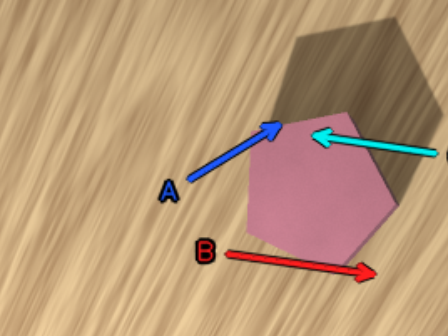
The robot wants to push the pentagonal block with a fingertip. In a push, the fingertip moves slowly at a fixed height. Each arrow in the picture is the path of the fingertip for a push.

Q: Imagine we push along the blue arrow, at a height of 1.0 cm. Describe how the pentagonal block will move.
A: It slides, and turns clockwise by about 30° (seen from above).
